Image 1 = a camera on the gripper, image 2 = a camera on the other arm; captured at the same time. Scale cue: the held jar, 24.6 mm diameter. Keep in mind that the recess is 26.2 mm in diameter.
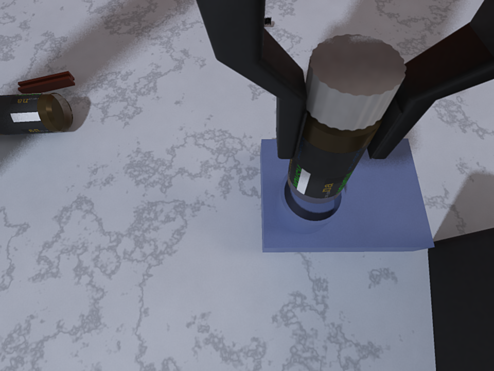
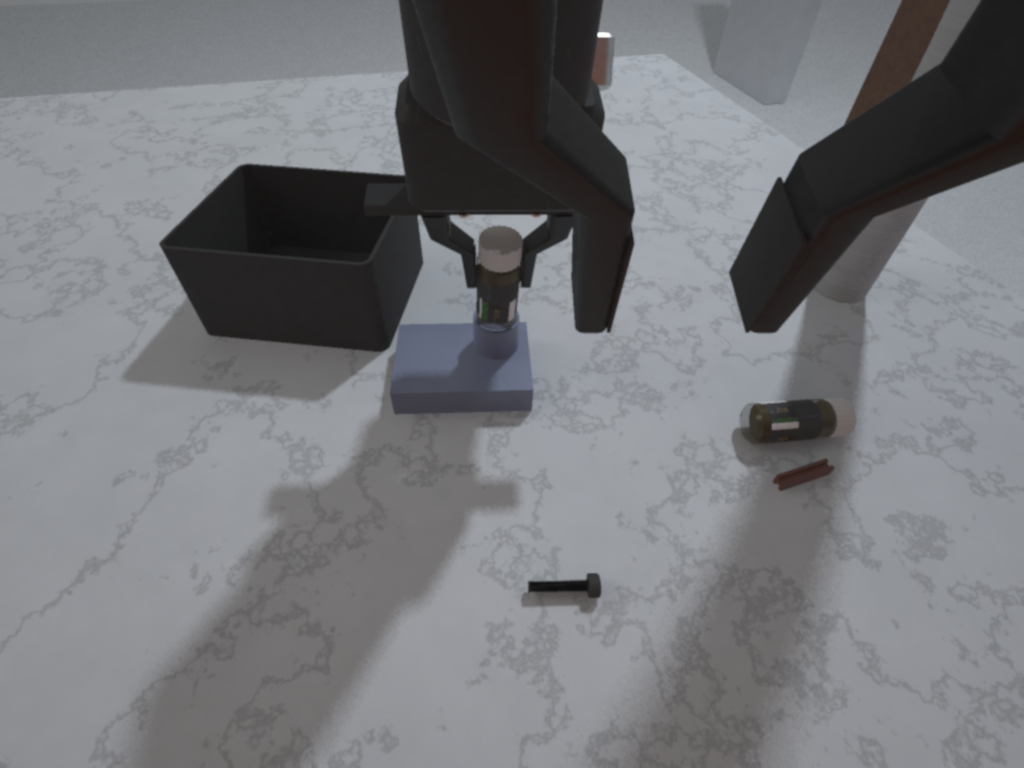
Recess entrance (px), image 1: [312, 192]
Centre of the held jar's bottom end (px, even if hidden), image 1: [314, 180]
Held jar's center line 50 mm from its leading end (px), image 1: [345, 93]
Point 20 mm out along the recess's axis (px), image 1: [324, 176]
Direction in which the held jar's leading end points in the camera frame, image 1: [0.04, 0.48, 0.88]
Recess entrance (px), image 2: [496, 317]
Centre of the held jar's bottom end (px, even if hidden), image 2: [496, 316]
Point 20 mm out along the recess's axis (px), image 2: [496, 291]
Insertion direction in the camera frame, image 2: [-0.02, 0.68, 0.74]
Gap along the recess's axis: 4 mm
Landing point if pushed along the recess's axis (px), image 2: [496, 321]
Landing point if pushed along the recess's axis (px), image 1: [312, 183]
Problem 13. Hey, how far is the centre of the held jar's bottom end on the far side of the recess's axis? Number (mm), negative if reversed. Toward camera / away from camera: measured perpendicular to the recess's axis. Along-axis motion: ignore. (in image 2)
-4
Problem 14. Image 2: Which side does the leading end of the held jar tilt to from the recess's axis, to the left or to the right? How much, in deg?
Left, 3 deg
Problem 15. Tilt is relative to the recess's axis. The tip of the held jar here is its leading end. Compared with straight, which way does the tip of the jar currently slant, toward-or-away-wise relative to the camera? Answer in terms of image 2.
Away from the camera
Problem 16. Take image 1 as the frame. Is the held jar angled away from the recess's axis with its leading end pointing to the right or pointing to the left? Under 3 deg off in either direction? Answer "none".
none
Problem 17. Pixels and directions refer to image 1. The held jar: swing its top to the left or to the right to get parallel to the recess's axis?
Right
